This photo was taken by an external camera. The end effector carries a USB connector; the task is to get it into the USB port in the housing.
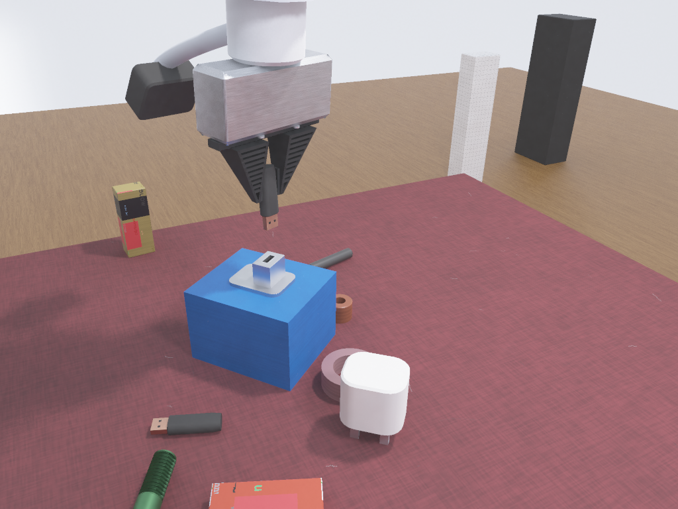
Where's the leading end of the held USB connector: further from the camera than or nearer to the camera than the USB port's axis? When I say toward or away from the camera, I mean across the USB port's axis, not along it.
nearer
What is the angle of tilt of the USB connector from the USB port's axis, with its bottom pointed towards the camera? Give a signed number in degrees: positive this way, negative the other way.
2.5
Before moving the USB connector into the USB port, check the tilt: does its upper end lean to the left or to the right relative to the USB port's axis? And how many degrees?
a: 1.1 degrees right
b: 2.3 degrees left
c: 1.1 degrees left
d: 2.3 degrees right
b
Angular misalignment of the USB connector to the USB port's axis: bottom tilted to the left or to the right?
right
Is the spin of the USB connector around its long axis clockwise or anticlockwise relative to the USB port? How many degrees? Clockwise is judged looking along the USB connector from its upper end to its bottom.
Hard to tell from this view: probably between 32.0 degrees clockwise and 1.0 degrees clockwise. A closer look or another angle would help.
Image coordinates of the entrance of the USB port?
(268, 258)
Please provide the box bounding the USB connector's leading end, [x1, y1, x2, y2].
[263, 224, 278, 230]
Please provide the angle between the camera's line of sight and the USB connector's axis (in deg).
66.7 degrees
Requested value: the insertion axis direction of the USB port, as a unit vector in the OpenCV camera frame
[-0.02, 0.88, 0.48]
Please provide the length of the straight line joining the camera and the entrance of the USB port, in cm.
46.9 cm
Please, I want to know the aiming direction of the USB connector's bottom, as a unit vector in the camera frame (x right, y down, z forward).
[0.03, 0.90, 0.44]
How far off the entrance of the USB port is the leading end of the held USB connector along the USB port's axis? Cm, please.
3.02 cm
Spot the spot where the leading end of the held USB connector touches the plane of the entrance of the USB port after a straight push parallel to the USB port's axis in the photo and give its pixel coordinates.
(272, 261)
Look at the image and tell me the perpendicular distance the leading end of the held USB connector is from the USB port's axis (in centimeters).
0.52 cm
